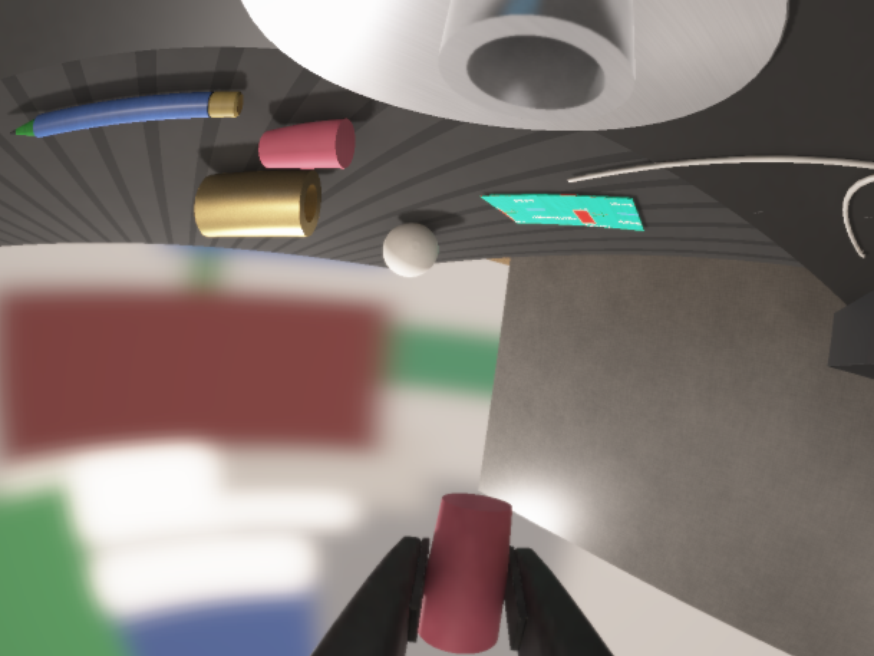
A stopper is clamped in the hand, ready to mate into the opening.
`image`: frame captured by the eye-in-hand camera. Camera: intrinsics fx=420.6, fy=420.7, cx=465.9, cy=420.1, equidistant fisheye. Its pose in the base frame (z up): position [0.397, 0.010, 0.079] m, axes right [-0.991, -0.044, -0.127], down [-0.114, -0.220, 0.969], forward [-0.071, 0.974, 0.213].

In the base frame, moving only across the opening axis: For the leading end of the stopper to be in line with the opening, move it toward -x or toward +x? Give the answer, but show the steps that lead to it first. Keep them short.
Move to the right ≈ 0.5 mm, along [-0.99, -0.13, 0.00]
Move further from the camera ≈ -34.4 mm, along [-0.13, 0.99, 0.00]
x: 0.5 × -0.99 + -34.4 × -0.13 = 4.0 mm
Final answer: +x
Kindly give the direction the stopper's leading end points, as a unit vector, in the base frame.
[-0.02, 0.18, -0.98]
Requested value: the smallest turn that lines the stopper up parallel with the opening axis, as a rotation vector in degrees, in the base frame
[-10, -1, 0]
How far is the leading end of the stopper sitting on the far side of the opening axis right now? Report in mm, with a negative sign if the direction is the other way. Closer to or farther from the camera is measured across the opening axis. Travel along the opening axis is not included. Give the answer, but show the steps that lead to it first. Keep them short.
Leading end at (477, 501), opening at (535, 76)
Gap along the axis ≈ 77.5 mm
Pushed straight in, it lands at (523, 161)
Its miss has a component of 83.7 px further from the camera
Scale that way ≈ 2.43 px/mm
Offset = 83.7 / 2.43 = 34.4 mm
Final answer: 34.4
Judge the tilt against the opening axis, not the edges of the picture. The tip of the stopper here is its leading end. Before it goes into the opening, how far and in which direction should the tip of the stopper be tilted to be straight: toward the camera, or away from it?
10° toward the camera
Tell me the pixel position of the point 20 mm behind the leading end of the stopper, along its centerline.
(465, 580)
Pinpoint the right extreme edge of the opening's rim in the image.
(604, 88)
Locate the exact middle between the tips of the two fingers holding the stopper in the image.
(466, 557)
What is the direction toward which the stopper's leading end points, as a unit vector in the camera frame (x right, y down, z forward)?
[0.13, -0.99, -0.04]
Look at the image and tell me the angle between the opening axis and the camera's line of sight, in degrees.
55°
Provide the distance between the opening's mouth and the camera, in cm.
6.8 cm
